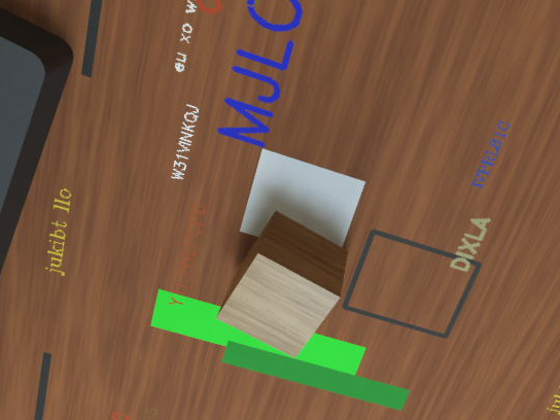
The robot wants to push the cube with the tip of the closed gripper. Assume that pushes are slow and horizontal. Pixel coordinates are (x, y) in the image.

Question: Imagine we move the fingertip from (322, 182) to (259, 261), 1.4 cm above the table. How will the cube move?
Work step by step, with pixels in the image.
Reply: In the image, it goes mostly down.
The center of mass is at (285, 283).
The push's line passes left of the center of mass.
Pushing down, left of the center of mass, turns it counterclockwise.
Answer: It slides, and turns counterclockwise by about 40° (seen from above).
